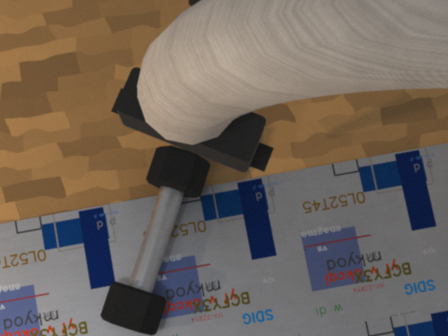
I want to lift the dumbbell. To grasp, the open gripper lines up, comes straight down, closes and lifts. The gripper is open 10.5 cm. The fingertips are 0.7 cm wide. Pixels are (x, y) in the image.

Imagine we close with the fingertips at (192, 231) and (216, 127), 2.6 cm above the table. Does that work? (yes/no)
no
